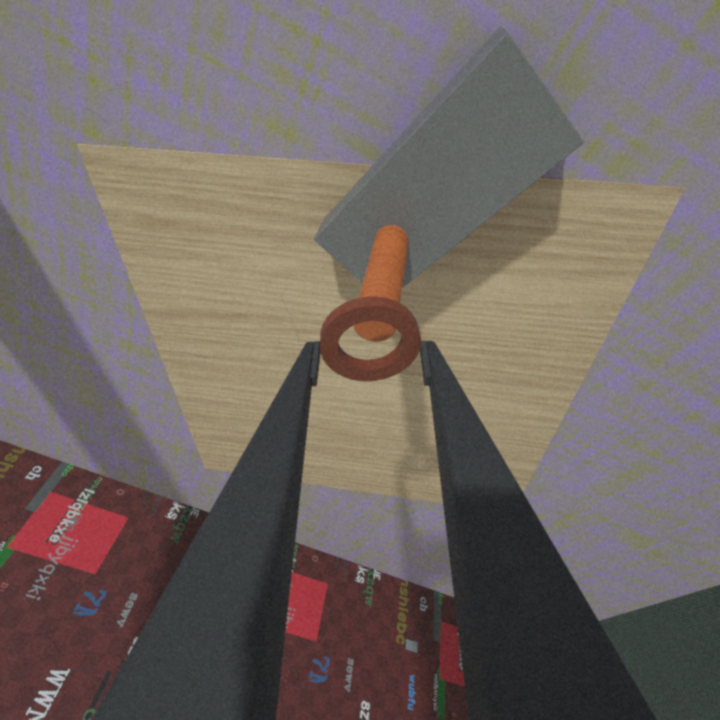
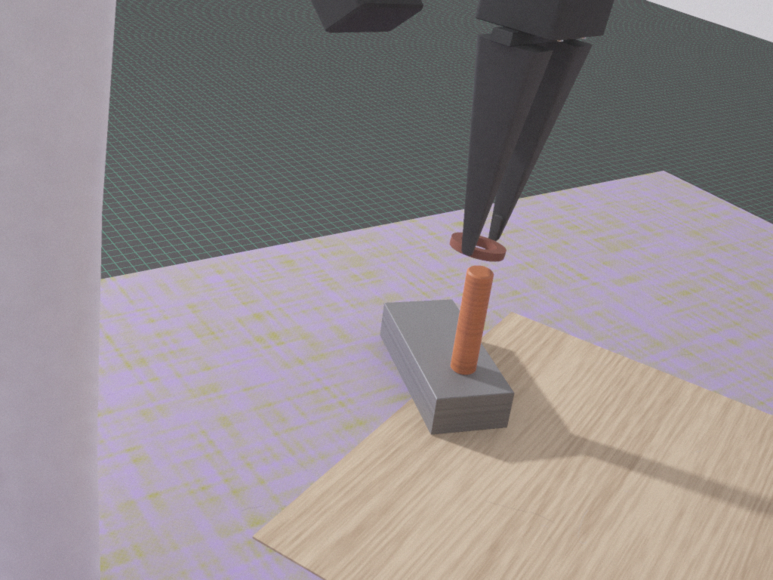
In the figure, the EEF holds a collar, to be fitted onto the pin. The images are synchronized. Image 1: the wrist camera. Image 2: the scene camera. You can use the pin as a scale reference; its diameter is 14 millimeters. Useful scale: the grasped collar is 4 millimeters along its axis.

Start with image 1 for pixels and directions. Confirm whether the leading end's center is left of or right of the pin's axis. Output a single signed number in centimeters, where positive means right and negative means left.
-0.08
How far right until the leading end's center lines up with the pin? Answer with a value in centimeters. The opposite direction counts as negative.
0.08
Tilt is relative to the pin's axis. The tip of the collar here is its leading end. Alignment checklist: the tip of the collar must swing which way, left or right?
right
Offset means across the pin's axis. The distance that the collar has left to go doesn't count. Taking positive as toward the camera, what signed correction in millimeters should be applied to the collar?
-3.9 mm
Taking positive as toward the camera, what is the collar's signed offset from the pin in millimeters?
+3.9 mm
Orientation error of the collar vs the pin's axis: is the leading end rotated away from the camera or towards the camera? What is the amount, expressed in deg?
0.5° towards
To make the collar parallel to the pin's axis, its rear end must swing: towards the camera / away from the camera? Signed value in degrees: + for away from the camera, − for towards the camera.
-0.5
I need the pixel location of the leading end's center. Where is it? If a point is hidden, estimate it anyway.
(369, 336)
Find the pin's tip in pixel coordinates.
(374, 326)
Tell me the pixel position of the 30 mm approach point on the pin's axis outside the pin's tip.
(360, 395)
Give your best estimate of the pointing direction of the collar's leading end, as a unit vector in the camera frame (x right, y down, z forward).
[-0.06, -0.69, 0.72]
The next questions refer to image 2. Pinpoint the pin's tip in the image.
(480, 270)
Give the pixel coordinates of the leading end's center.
(476, 251)
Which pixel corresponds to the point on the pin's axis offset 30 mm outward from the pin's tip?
(490, 217)
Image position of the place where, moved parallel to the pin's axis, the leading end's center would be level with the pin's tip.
(473, 268)
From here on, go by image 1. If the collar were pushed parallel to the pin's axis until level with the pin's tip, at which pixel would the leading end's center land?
(373, 316)
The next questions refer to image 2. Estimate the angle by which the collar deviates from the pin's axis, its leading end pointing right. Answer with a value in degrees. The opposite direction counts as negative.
-6.4
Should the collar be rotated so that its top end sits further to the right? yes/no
no
